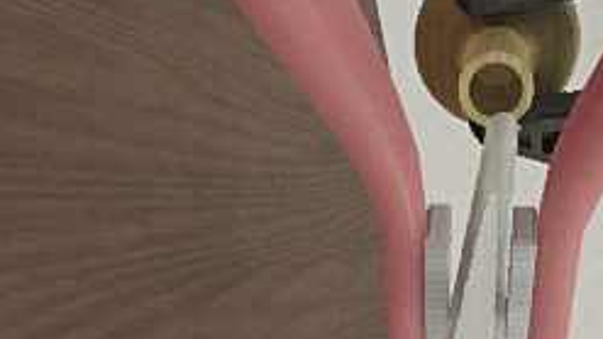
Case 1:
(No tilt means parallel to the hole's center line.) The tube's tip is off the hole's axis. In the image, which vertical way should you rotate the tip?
Up

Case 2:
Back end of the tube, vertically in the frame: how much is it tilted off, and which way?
3°, up

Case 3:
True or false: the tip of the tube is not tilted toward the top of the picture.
True

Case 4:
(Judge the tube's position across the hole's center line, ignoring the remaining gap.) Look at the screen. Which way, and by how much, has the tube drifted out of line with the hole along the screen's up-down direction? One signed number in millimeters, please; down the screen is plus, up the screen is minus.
+6.8 mm

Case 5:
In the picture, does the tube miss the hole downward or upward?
It misses downward in the picture.

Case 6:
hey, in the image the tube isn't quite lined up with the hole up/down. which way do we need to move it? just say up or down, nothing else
up

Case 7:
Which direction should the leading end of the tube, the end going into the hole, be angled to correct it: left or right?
left

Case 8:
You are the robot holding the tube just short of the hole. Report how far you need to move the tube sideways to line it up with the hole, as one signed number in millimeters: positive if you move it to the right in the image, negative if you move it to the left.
-1.8 mm
